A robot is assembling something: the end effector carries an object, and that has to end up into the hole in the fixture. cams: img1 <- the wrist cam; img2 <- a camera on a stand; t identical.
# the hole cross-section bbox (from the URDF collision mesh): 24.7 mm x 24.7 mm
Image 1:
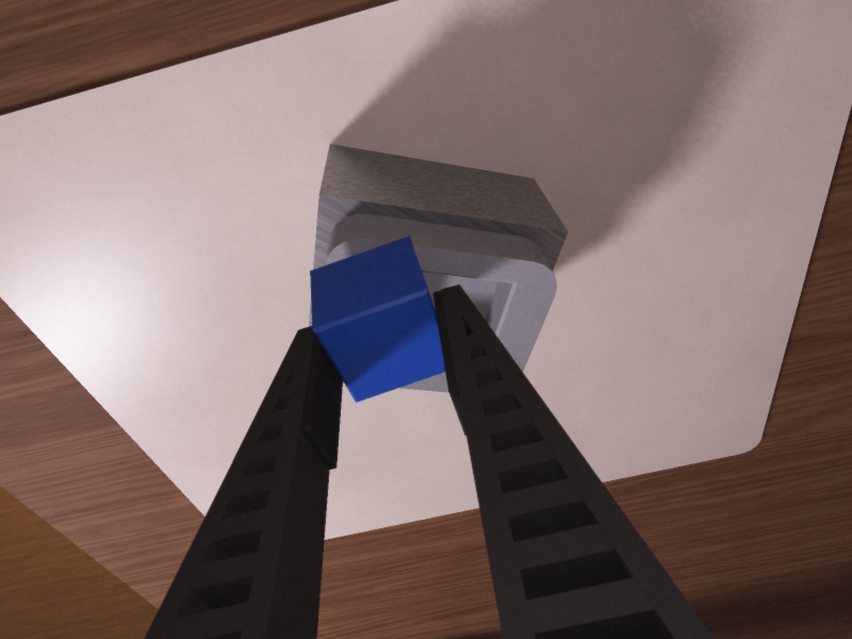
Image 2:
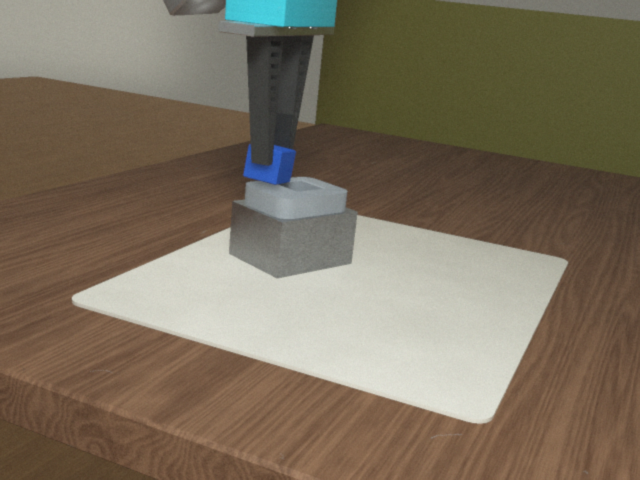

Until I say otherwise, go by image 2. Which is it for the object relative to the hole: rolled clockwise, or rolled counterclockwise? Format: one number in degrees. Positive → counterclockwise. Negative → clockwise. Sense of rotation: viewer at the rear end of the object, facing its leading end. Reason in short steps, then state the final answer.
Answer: Across its leading end, its midline runs from x=251, y=175 to x=282, y=183
Matched to the hole, that would run from x=256, y=175 to x=277, y=183
So it's rolled about 27° counterclockwise
=> 27

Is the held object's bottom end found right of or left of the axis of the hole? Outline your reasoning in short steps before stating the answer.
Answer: Leading end at x=266, y=179, hole at x=299, y=185
Gap along the axis ≈ 3.8 mm
Pushed straight in, it lands at x=266, y=185
Its miss has a component of 33.1 px left
Scale that way ≈ 1.5 px/mm
Offset = 33.1 / 1.5 = 22.1 mm
=> Left

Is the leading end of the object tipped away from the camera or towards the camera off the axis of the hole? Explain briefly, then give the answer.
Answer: If it were straight, the object would be seen about 77° from end-on
It's seen about 81° from end-on
Its rear end leans 81 - 77 = 4° away from the camera, so its leading end points towards the camera
=> Towards

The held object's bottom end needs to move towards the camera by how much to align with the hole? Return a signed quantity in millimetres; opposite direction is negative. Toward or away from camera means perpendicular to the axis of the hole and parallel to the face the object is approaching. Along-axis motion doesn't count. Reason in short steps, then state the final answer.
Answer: Image 2: leading end at x=266, y=179, hole at x=299, y=185
Image 1: leading end at x=376, y=291, hole at x=455, y=318
Let g be the gap along the axis, d the offset away from image 2's camera, and s the offset to the right in image 2
s ≈ -22.0 mm
In image 2 it looks 1.8 mm out along the axis: 0.97 g + 0.23 d = 1.8
In image 1 it looks -17.1 mm across the axis (right is positive): 0.89 d + 0.46 s = -17.1
Solving: g = 3.7 mm, d = -7.8 mm
=> -7.8

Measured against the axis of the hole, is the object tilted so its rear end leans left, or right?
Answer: Right
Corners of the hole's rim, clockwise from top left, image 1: x=418, y=272, x=513, y=285, x=487, y=357, x=401, y=349
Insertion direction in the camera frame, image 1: [-0.08, -0.60, 0.79]
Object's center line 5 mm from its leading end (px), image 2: x=268, y=172
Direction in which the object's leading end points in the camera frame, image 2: [-0.20, 0.95, 0.23]
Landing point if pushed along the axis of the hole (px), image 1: x=376, y=282
